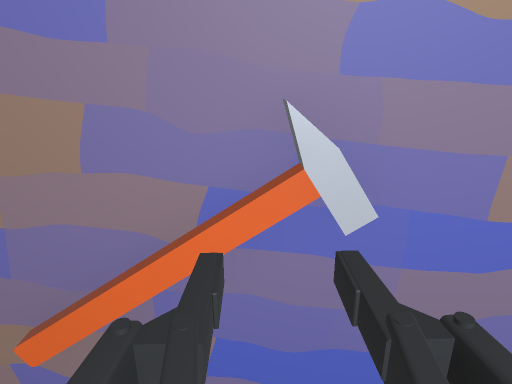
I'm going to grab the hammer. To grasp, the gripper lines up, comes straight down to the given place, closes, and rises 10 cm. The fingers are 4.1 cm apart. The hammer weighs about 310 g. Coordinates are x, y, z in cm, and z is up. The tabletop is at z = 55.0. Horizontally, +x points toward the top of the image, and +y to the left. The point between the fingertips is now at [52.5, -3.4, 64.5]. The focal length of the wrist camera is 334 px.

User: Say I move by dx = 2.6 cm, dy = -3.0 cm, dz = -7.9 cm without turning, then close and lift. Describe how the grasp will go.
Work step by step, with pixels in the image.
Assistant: Open fingertips: [285, 154] and [357, 154]
Their height above the table: 1.6 cm
Way in: clear.
The fingers overlap it by 0.6 cm from their tips.
Width at the pads: 2.9 cm
Once gripped, the pads press on it about 10° from head-on.
Weight: about 310 g
Center of mass: [301, 190], 2.6 cm horizontally from the middle of where it's gripped
The pads can hold that.
Answer: It's held firmly, and lifts cleanly.

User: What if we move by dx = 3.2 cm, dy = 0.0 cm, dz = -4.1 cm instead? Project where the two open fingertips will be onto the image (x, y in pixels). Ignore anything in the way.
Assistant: [228, 158] and [317, 157]

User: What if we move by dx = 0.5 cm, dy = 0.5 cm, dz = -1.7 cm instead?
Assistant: [214, 234] and [313, 233]

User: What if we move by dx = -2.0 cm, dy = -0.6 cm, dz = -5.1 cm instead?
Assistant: [243, 250] and [319, 249]

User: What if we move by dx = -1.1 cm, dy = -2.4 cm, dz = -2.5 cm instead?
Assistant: [281, 259] and [371, 257]

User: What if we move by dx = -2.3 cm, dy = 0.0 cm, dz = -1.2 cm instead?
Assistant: [227, 300] and [323, 298]

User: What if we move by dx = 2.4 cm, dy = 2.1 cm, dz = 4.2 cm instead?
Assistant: [112, 273] and [292, 270]

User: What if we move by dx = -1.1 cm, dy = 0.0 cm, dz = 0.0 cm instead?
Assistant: [224, 293] and [332, 292]
